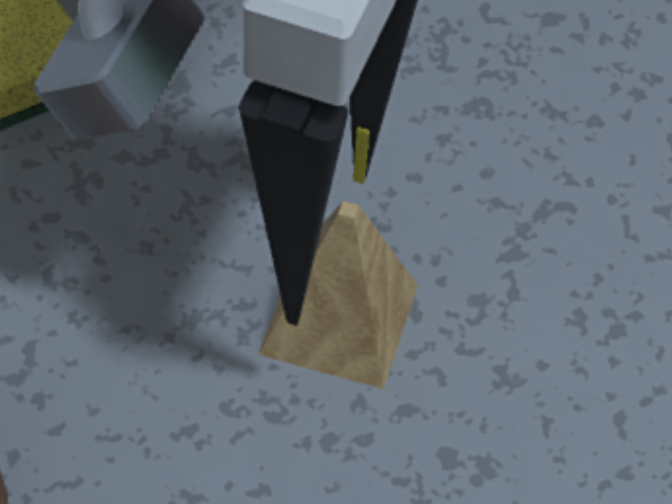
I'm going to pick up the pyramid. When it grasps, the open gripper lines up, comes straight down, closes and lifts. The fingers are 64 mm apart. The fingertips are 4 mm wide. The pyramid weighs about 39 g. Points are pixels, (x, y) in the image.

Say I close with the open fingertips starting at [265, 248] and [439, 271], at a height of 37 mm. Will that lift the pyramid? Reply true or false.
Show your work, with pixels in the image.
Way in: clear.
The fingers overlap it by 33 mm from their tips.
Width at the pads: 26 mm
Once gripped, the pads press on it about 20° from head-on.
Weight: about 39 g
Center of mass: [341, 290], 2 mm horizontally from the middle of where it's gripped
The pads can hold that.
Answer: true
